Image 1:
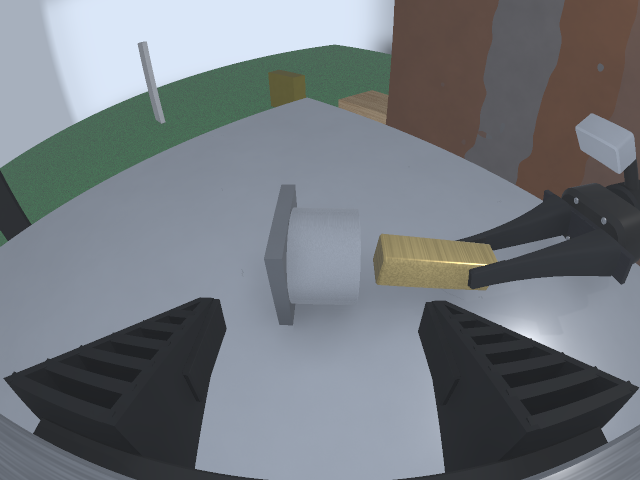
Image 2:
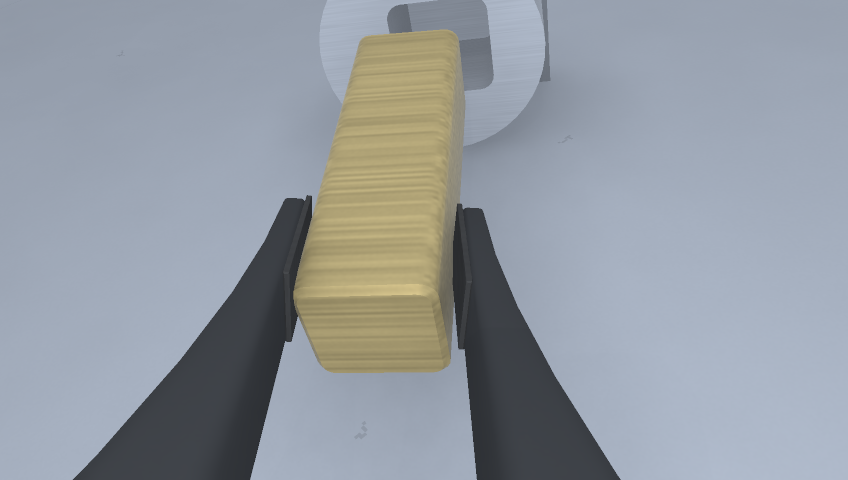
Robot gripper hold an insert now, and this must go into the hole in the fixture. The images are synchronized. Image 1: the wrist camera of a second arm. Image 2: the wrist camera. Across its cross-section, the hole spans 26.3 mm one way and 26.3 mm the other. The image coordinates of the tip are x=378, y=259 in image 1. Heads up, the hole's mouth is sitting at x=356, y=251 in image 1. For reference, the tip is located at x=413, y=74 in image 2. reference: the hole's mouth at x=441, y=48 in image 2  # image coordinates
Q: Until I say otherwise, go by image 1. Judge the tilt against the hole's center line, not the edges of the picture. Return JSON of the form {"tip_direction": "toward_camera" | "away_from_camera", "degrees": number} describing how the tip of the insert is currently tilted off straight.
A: {"tip_direction": "toward_camera", "degrees": 4}
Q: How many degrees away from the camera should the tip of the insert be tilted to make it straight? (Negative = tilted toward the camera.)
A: 4°
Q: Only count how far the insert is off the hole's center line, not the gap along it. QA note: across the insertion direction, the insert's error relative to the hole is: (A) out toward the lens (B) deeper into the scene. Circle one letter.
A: A
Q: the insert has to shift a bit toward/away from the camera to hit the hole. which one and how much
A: away, 4 mm
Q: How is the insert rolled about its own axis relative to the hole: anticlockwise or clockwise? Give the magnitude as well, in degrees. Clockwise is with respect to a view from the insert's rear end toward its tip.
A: clockwise, 2°
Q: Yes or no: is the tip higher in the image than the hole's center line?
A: no
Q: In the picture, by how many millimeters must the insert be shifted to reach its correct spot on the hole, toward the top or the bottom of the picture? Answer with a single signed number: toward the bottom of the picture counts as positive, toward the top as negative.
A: -4 mm
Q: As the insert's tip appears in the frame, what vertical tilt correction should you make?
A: Tip tilted down
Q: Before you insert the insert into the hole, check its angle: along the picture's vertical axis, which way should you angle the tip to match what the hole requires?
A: Down
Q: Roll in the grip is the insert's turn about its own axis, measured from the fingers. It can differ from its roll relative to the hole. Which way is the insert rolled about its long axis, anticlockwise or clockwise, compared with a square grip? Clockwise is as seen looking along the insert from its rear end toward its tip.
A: anticlockwise
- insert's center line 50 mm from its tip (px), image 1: x=449, y=264
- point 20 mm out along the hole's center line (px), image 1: x=387, y=252
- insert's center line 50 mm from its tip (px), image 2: x=392, y=210
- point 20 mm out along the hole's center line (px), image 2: x=435, y=84
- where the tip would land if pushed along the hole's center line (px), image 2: x=419, y=50
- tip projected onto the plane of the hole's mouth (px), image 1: x=356, y=258
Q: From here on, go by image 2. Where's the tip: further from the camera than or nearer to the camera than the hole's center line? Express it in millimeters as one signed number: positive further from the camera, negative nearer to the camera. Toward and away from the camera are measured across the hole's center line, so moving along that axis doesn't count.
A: 2
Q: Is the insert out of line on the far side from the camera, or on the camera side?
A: On the far side from the camera, 2 mm.
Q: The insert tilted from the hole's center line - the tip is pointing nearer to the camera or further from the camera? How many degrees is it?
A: nearer, 5°
